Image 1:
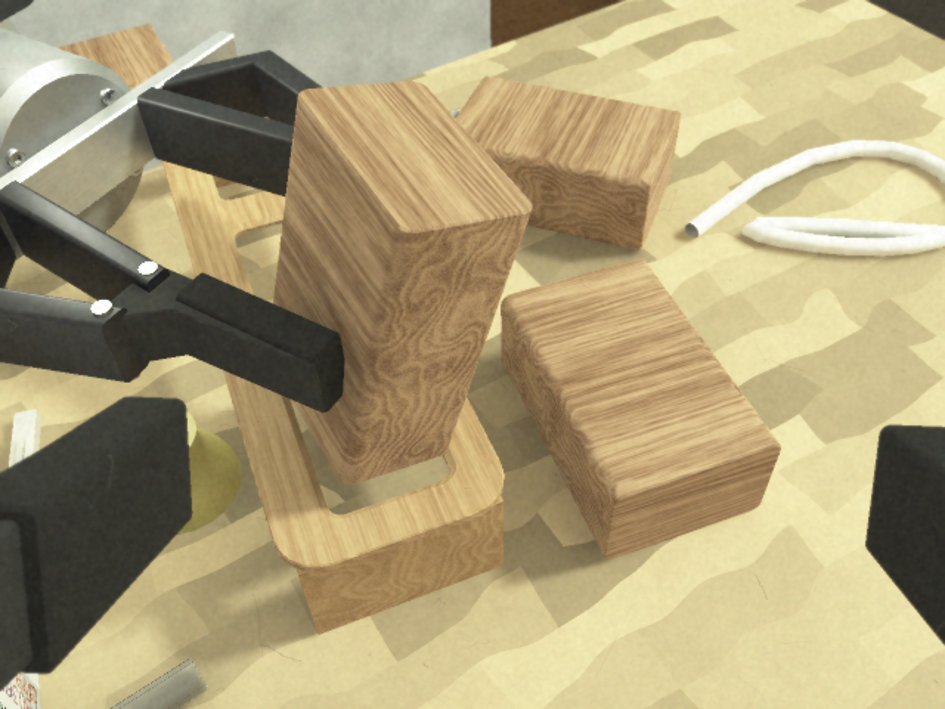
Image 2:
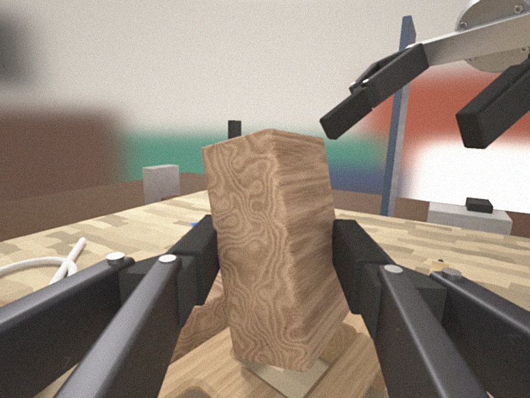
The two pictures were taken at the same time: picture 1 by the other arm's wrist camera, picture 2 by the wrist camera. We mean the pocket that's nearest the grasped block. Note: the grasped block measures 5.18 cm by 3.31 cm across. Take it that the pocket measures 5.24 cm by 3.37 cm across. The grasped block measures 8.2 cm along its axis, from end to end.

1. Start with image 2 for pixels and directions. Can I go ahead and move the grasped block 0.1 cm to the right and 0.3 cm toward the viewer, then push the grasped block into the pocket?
No. That move goes the wrong way. Tilt the grasped block's back end 12° to the right and 10° toward the viewer, pivoting on its tip. Twist it 9° clockwise, as seen from its back end. Shift the grasped block 0.1 cm to the right and 0.3 cm away from the viewer. Then guide it straight in.

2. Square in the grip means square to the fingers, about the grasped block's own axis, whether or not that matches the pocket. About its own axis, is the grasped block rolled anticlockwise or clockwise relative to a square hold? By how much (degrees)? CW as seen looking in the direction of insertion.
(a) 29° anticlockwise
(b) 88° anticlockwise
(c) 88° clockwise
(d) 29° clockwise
d
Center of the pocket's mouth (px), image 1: [363, 421]
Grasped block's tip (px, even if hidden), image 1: [355, 400]
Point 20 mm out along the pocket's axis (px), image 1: [354, 374]
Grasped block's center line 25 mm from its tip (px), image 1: [370, 335]
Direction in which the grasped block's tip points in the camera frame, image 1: [-0.24, 0.69, 0.68]
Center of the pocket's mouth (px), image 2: [299, 339]
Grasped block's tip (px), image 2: [297, 330]
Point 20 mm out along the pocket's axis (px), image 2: [301, 299]
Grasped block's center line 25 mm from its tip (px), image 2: [288, 274]
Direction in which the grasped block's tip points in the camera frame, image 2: [0.15, 0.99, 0.02]
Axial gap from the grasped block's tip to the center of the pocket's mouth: 0.6 cm
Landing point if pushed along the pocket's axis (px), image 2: [296, 343]
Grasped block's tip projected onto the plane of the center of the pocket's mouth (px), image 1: [358, 413]
